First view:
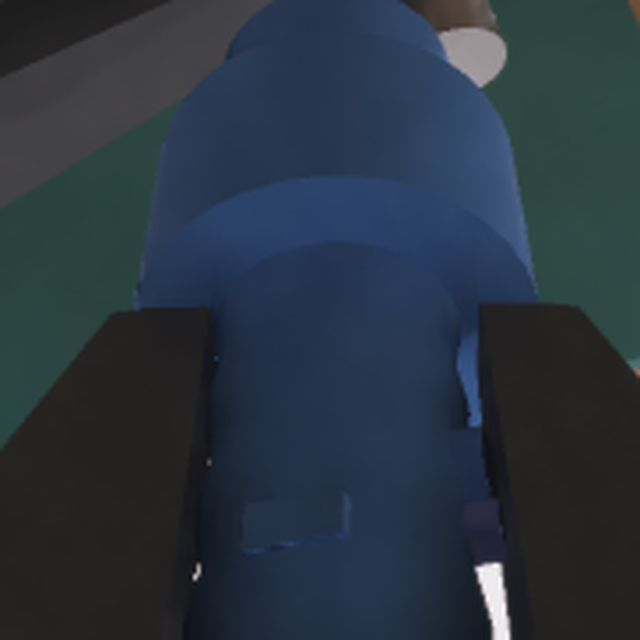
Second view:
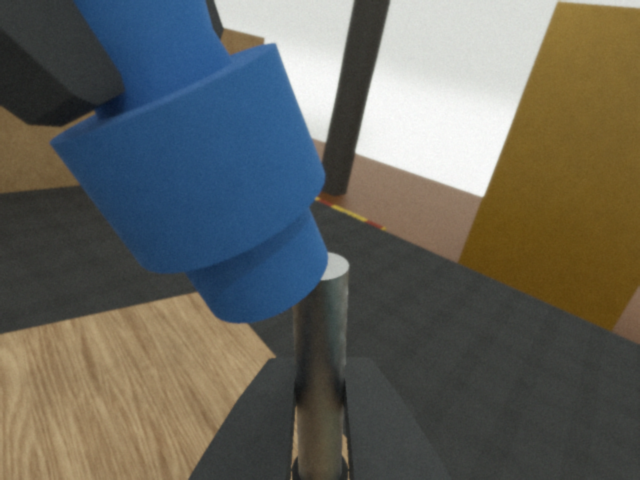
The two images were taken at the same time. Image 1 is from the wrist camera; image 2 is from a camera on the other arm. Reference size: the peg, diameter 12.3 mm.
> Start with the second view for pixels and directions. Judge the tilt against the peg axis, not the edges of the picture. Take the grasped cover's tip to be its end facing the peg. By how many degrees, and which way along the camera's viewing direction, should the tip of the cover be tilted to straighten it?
6° toward the camera

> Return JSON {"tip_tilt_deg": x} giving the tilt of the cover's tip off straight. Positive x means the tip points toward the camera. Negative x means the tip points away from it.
{"tip_tilt_deg": -6}

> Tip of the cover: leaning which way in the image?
Right

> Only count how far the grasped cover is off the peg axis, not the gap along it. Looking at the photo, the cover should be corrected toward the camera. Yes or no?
No

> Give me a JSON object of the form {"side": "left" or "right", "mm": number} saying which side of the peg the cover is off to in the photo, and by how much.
{"side": "left", "mm": 10.1}

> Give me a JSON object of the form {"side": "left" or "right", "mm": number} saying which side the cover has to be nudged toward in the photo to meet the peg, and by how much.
{"side": "right", "mm": 10.1}
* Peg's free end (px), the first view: (451, 65)
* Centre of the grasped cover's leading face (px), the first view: (336, 82)
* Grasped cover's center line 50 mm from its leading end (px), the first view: (337, 504)
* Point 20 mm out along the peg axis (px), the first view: (507, 223)
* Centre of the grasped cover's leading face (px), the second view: (268, 276)
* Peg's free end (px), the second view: (320, 265)
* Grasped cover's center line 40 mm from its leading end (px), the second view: (144, 45)
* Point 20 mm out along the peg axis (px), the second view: (320, 173)
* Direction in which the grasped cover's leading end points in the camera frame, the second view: [0.33, 0.79, 0.51]
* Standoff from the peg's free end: 4.2 mm
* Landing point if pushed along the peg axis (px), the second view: (269, 295)
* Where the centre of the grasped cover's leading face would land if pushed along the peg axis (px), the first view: (327, 50)

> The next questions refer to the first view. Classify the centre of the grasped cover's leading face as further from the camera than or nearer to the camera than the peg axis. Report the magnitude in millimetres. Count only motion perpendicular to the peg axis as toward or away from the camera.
Nearer, 9.0 mm
